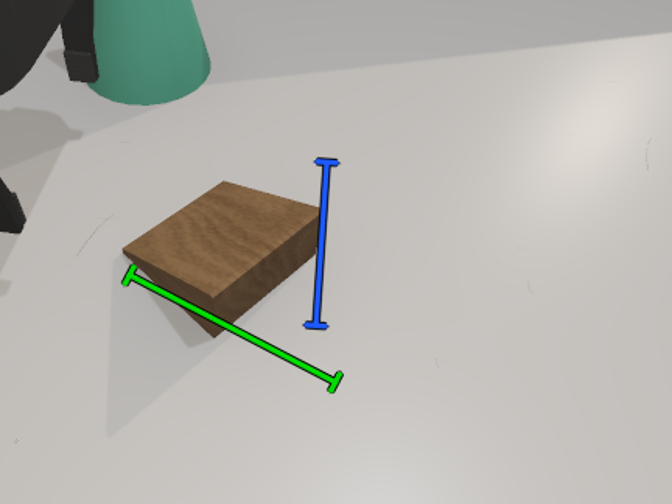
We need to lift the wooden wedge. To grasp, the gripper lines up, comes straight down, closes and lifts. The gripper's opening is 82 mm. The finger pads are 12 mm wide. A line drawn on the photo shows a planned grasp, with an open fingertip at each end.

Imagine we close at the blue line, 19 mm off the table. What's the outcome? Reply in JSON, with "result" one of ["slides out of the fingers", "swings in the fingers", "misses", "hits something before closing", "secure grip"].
{"result": "slides out of the fingers"}
